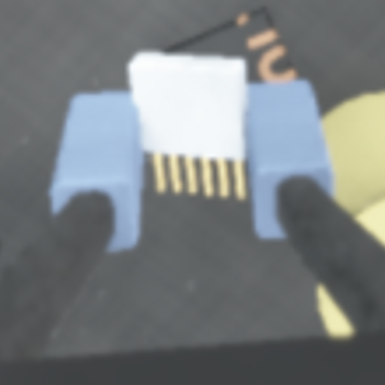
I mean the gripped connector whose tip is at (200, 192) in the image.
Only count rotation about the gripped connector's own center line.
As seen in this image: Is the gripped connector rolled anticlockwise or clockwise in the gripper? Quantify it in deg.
Clockwise, 21.0 degrees
